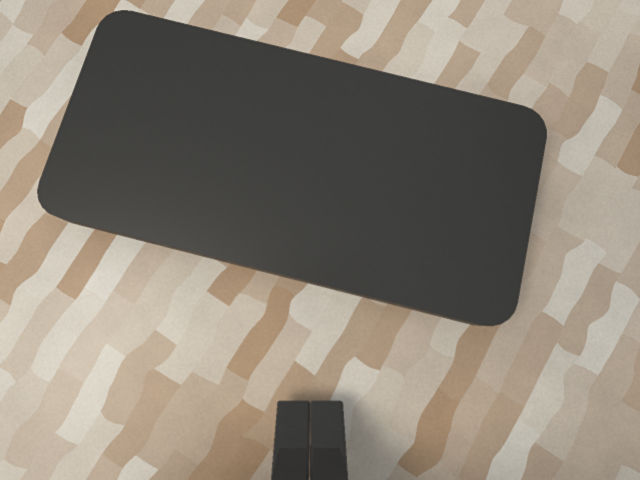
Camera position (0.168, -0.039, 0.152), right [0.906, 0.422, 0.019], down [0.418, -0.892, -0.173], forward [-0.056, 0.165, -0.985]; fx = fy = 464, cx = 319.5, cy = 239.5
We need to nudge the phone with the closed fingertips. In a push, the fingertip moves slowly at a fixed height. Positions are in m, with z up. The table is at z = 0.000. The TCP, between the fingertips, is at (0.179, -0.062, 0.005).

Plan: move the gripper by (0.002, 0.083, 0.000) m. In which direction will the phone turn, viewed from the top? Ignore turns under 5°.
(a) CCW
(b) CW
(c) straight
a
